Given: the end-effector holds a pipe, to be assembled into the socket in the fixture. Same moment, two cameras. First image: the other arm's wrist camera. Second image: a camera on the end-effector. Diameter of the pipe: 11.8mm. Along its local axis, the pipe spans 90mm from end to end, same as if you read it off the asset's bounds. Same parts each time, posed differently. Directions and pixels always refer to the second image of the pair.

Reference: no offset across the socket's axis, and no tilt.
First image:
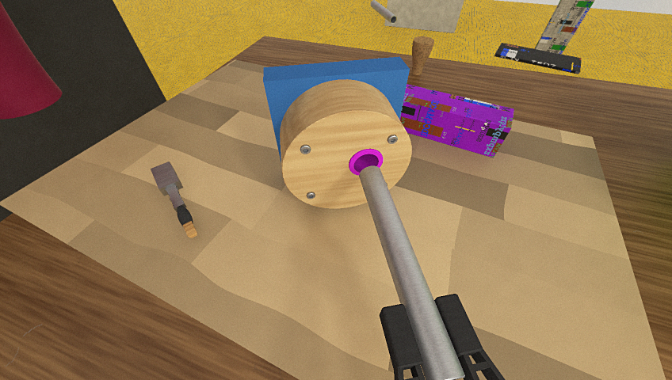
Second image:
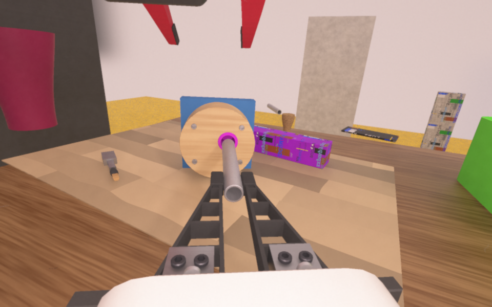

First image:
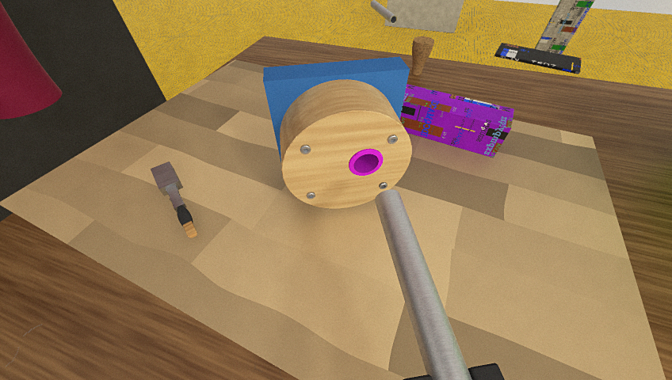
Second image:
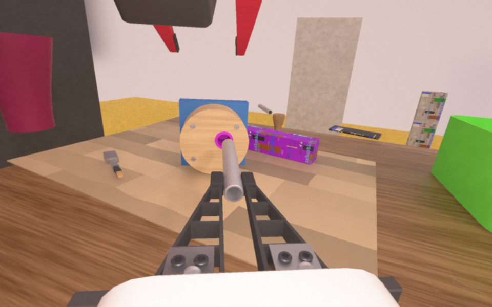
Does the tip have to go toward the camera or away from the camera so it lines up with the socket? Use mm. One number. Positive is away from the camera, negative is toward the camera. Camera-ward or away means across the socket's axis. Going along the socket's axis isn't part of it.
5

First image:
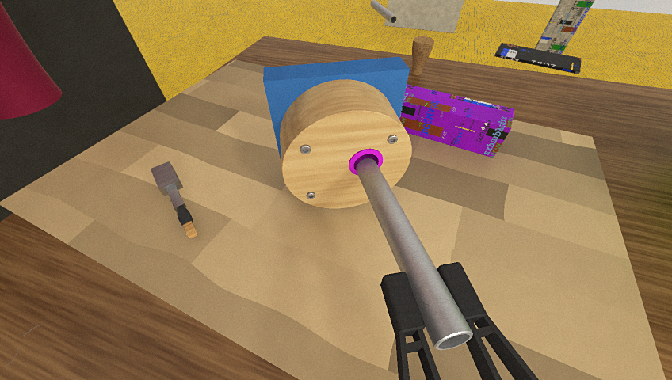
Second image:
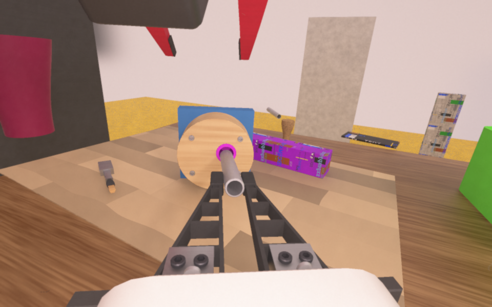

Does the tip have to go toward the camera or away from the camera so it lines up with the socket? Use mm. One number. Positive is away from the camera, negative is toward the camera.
-2
